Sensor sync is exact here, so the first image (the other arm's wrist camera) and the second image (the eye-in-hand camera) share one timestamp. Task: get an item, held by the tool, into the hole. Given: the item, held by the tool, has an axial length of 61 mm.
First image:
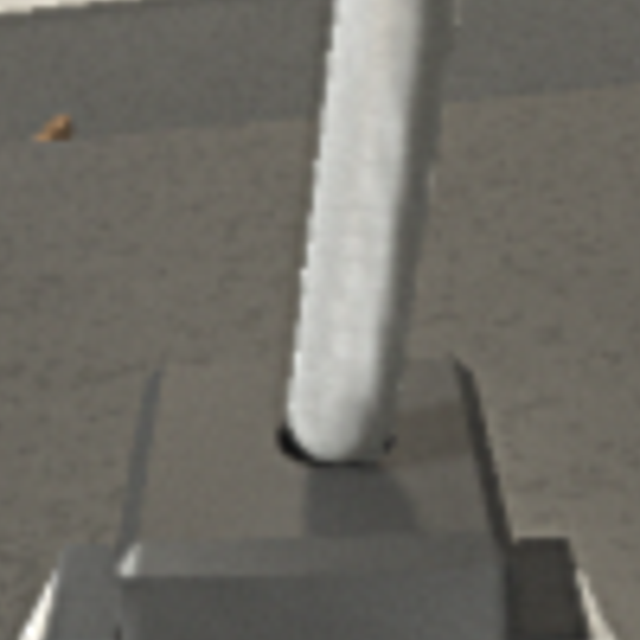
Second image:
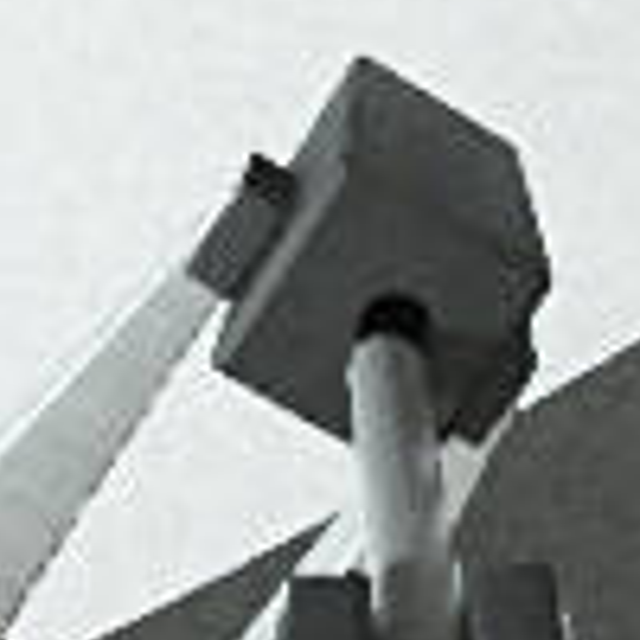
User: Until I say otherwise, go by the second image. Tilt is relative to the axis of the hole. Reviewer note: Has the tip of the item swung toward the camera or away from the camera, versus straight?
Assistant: The tip has swung 6.6° toward the camera.

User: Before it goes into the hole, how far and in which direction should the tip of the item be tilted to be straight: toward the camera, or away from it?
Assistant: 6.6° away from the camera

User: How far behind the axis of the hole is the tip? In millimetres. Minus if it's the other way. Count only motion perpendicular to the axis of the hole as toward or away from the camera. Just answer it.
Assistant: 2.9

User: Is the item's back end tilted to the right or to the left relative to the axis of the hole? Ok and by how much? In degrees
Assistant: 4.6 degrees right
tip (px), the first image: (337, 453)
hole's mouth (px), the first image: (334, 436)
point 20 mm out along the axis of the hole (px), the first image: (330, 219)
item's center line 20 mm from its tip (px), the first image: (366, 239)
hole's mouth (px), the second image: (397, 331)
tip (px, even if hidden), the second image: (384, 354)
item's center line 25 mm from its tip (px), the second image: (398, 466)
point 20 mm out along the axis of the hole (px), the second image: (396, 398)
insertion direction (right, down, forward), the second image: [-0.02, -0.15, 0.99]
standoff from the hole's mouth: 0.3 mm
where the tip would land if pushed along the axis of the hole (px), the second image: (384, 353)
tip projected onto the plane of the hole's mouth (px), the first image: (337, 456)

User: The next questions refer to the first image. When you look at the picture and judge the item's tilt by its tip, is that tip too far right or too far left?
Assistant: The tip is too far left.

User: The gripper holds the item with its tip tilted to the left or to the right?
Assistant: The tip is tilted to the left.
